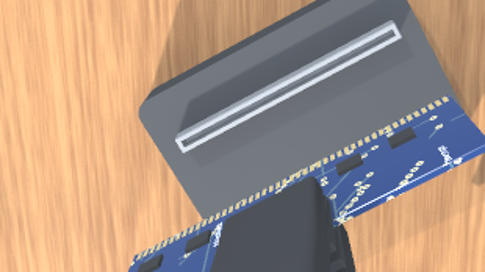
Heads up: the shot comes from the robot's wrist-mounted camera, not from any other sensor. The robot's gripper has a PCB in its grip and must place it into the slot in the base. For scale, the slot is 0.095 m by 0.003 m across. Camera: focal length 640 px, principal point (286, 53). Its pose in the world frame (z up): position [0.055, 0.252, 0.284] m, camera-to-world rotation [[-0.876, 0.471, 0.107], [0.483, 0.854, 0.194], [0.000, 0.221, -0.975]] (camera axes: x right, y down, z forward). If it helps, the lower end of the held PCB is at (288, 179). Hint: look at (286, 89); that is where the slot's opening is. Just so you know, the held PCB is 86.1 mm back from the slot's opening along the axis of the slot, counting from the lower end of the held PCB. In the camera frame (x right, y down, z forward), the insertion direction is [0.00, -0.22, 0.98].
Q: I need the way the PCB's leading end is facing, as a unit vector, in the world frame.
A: [0.00, 0.00, -1.00]
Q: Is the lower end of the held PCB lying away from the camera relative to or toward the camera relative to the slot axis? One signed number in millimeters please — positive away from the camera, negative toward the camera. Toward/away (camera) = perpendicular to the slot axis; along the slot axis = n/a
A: -0.3
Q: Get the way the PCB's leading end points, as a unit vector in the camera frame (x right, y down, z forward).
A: [0.00, -0.22, 0.98]
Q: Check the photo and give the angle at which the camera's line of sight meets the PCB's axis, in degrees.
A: 24°
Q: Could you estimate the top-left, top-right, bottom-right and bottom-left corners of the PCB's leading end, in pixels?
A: (142, 251), (440, 98), (442, 103), (145, 255)
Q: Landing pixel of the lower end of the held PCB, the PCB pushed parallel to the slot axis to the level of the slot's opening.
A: (287, 88)
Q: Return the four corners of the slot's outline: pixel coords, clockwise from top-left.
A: (182, 140), (390, 30), (393, 37), (186, 146)
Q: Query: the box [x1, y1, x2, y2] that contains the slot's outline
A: [182, 30, 393, 146]
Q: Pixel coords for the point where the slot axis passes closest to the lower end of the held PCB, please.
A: (286, 180)
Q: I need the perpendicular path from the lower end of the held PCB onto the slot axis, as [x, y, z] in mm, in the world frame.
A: [0.7, 0.0, 0.0]
